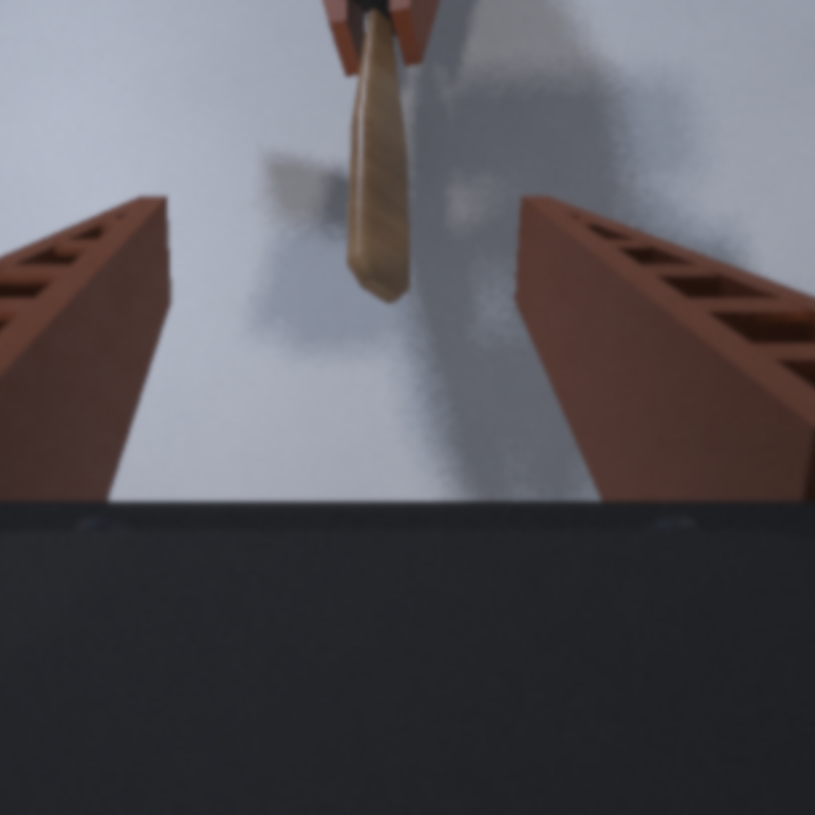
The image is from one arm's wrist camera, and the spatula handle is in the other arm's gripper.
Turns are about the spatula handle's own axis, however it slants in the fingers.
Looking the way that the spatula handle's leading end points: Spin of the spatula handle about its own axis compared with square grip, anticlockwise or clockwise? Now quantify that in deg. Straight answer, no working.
clockwise, 31 deg
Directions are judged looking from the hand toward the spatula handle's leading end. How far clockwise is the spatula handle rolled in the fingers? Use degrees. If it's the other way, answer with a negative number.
31
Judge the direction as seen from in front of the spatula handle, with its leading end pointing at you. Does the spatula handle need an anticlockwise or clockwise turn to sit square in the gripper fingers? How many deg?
clockwise, 31 deg
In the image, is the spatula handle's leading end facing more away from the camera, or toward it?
toward
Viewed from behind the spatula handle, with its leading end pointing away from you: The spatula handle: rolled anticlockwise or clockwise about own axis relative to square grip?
clockwise
